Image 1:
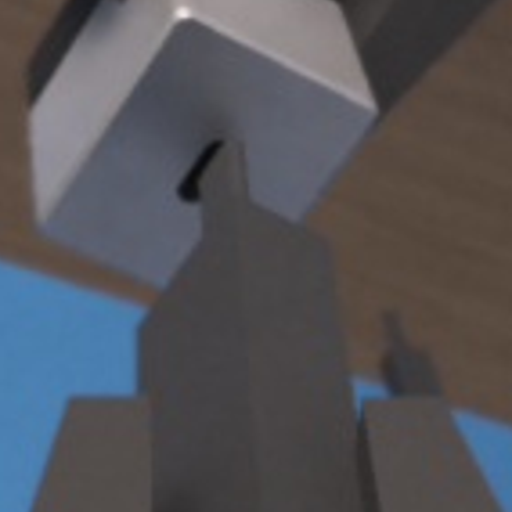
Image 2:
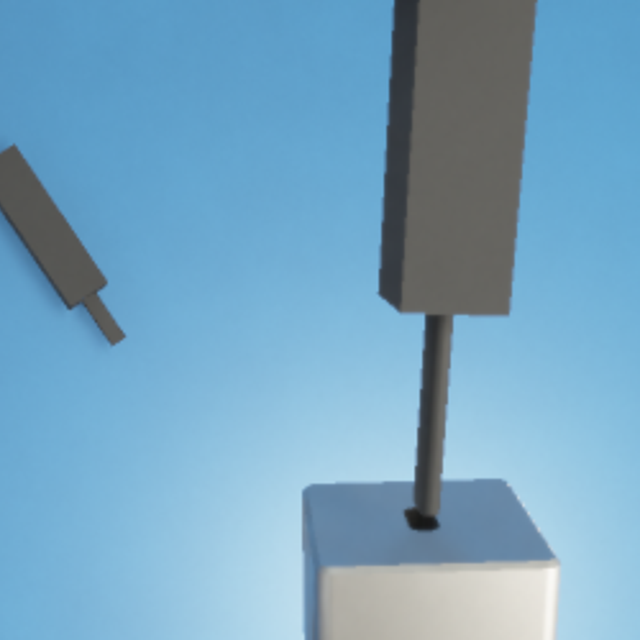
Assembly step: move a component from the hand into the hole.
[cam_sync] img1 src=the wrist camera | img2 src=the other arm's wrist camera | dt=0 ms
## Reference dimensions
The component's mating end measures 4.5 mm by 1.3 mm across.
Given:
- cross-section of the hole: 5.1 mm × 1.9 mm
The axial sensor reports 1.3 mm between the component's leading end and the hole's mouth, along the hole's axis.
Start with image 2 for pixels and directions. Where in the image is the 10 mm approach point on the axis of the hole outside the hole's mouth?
(424, 375)
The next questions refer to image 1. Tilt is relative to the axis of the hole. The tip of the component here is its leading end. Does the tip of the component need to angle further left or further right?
Further left
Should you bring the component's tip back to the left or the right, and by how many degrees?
The left, 4°
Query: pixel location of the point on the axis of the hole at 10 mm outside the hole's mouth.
(223, 256)
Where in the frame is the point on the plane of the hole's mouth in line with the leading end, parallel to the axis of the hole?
(219, 151)
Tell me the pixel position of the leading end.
(221, 162)
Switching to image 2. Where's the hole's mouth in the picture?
(421, 518)
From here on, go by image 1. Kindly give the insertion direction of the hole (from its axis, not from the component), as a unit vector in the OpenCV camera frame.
[-0.06, -0.61, 0.79]
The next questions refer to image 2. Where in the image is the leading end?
(425, 508)
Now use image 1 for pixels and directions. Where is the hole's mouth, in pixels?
(205, 172)
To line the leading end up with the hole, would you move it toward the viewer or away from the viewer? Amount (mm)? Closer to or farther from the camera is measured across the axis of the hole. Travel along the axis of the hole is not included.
Away, 1.3 mm
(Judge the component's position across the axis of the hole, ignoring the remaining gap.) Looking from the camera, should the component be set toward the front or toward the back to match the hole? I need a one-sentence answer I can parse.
It should be set toward the back.
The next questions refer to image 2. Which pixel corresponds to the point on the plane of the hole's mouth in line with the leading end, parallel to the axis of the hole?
(425, 526)
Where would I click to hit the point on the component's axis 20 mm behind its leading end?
(447, 199)
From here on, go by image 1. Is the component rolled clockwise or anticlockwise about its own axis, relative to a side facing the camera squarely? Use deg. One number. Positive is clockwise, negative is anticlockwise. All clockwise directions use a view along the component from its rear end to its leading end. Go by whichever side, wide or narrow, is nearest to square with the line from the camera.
35
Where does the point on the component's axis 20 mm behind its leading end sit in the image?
(236, 351)
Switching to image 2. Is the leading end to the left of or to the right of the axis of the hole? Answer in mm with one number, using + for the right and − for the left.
0.3
